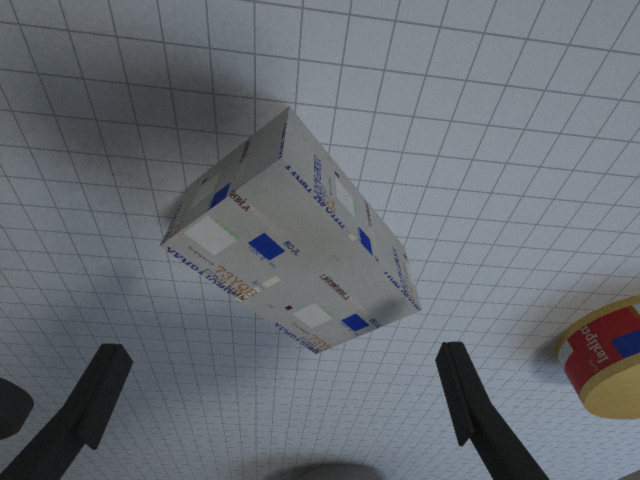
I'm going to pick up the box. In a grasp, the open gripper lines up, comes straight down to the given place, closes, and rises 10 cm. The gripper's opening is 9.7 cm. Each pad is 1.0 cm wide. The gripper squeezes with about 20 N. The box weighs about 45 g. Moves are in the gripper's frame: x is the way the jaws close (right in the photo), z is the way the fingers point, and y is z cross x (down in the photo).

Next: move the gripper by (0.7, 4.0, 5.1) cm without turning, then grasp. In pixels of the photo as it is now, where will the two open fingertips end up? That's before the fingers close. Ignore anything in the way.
(211, 303) and (407, 302)

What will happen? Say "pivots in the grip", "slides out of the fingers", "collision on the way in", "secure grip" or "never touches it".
slides out of the fingers
